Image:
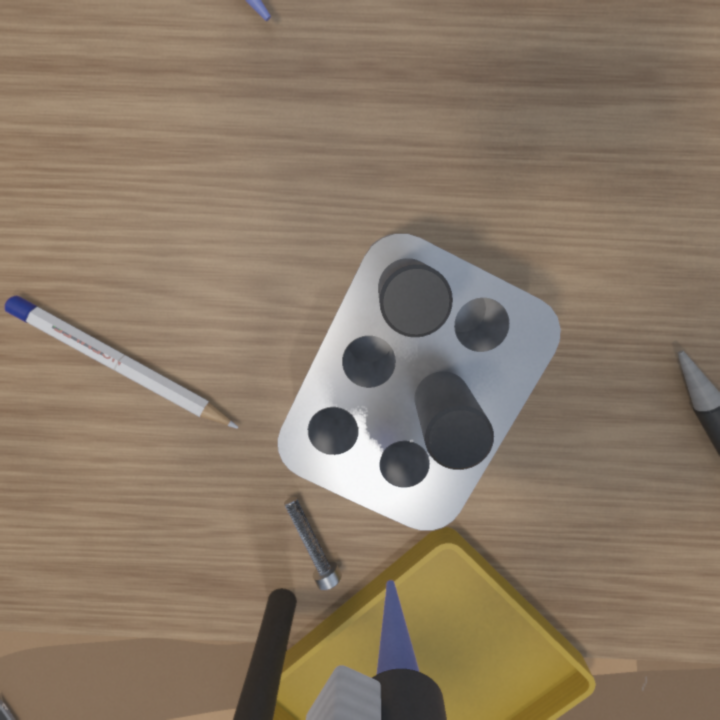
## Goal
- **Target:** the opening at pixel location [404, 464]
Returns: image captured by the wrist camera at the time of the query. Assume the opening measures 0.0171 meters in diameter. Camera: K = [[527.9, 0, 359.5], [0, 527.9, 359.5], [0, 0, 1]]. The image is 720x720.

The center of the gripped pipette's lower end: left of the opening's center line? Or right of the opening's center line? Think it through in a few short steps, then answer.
Tip at [390, 583], opening at [404, 464]
Gap along the axis ≈ 37.3 mm
Pushed straight in, it lands at [386, 512]
Its miss has a component of 21.7 px left
Scale that way ≈ 2.99 px/mm
Offset = 21.7 / 2.99 = 7.3 mm
So: Left
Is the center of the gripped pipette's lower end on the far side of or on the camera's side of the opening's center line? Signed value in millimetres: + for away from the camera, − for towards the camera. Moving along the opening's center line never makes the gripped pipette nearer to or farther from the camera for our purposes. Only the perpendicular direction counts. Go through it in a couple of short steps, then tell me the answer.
Tip at [390, 583], opening at [404, 464]
Gap along the axis ≈ 37.3 mm
Pushed straight in, it lands at [386, 512]
Its miss has a component of 46.5 px away from the camera
Scale that way ≈ 2.74 px/mm
Offset = 46.5 / 2.74 = 17.0 mm
So: 17.0
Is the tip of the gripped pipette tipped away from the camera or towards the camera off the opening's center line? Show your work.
Tip at [390, 583]
30 mm back along its center line: [398, 677]
If it were straight, that would be at [395, 673]
The difference has a component of 4.5 px away from the camera
At about 3.9 px/mm, that's 4.5 / 3.9 = 1.2 mm
Its back end leans asin(1.2 / 30) = 2° that way, so its tip points towards the camera
So: Towards
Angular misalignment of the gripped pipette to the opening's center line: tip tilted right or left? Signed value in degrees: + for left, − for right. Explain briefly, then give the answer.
Tip at [390, 583]
30 mm back along its center line: [398, 677]
If it were straight, that would be at [395, 673]
The difference has a component of 2.5 px right
At about 4.66 px/mm, that's 2.5 / 4.66 = 0.5 mm
Its back end leans asin(0.5 / 30) = 1° that way, so its tip points left
So: 1
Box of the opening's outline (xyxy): [378, 440, 430, 488]
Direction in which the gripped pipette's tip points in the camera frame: [0.00, -0.27, 0.96]
